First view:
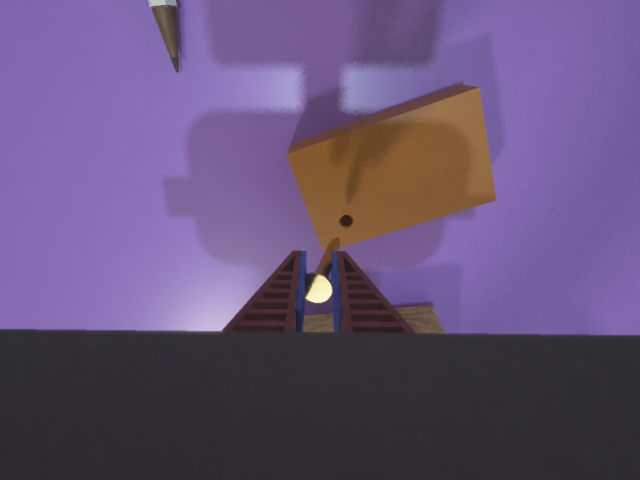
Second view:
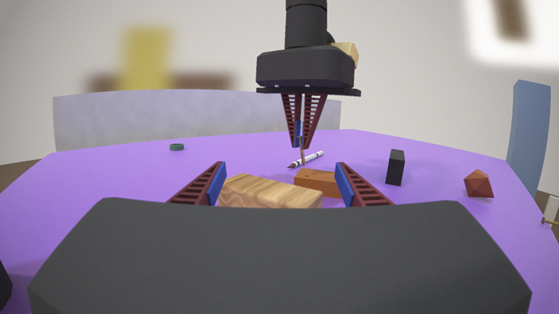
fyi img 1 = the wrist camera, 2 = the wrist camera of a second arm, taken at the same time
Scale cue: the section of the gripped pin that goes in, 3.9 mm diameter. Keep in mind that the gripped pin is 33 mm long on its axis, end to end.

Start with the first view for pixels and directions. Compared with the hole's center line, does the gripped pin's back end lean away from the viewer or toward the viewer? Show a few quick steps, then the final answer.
Tip at [337, 237]
30 mm back along its center line: [317, 283]
If it were straight, that would be at [342, 285]
The difference has a component of 3.3 px toward the viewer
At about 3.29 px/mm, that's 3.3 / 3.29 = 1.0 mm
Its back end leans asin(1.0 / 30) = 2° that way, so its tip points away from the viewer
=> toward
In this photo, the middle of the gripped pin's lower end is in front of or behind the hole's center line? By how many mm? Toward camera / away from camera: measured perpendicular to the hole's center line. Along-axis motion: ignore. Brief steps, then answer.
The first view: tip at [337, 237], hole at [346, 221]
The second view: tip at [303, 167], hole at [306, 175]
Let g be the gap along the axis, d the offset away from the first view's camera, and s the offset to the right in the first view
s ≈ -3.6 mm
In the first view it looks 4.8 mm out along the axis: 0.38 g + 0.92 d + 0.03 s = 4.8
In the second view it looks 9.0 mm out along the axis: 0.95 g - 0.29 d - 0.1 s = 9.0
Solving: g = 9.5 mm, d = 1.4 mm
=> behind, 1.4 mm
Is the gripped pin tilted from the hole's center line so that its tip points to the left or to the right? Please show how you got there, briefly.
Tip at [337, 237]
30 mm back along its center line: [317, 283]
If it were straight, that would be at [342, 285]
The difference has a component of 24.6 px to the left
At about 3.82 px/mm, that's 24.6 / 3.82 = 6.4 mm
Its back end leans asin(6.4 / 30) = 12° that way, so its tip points to the right
=> right
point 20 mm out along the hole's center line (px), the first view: [350, 246]
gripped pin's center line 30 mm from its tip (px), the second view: [300, 138]
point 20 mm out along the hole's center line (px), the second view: [308, 157]
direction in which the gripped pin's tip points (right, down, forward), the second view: [0.13, 0.99, 0.10]
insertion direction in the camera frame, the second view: [-0.05, 0.97, 0.23]
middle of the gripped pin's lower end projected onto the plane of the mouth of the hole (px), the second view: [303, 175]
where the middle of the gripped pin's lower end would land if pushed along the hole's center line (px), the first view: [336, 226]
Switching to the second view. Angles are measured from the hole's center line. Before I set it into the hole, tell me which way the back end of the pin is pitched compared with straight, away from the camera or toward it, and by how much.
Away from the camera by 6°
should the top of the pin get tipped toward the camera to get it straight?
yes
